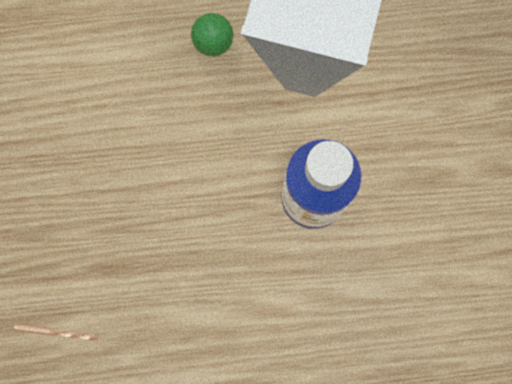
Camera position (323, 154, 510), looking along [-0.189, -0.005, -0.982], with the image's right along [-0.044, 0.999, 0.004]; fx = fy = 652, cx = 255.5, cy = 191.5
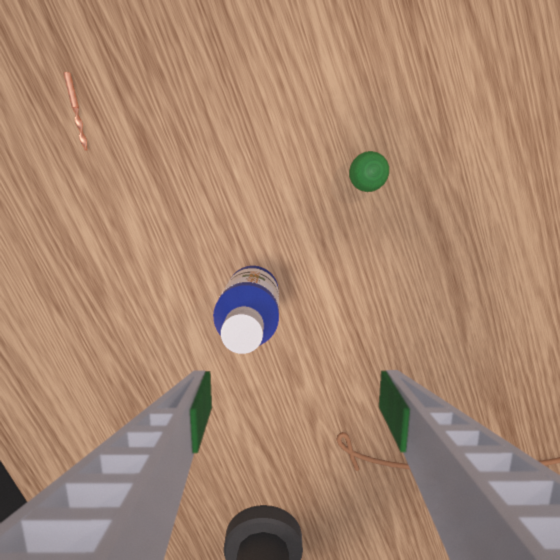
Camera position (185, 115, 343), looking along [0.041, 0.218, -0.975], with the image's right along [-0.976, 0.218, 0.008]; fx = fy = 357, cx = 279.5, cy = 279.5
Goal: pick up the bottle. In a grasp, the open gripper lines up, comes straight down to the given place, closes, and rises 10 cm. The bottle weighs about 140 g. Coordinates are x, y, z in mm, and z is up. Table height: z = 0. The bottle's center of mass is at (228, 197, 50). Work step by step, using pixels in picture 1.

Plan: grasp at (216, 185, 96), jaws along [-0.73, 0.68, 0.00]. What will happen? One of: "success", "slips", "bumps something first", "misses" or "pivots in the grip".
Open fingertips: (278, 182) and (338, 124)
Their height above the table: 96 mm
Way in: clear.
The fingers overlap it by 21 mm from their tips.
They meet a corner or a slope.
That's too steep for friction to hold.
Answer: slips
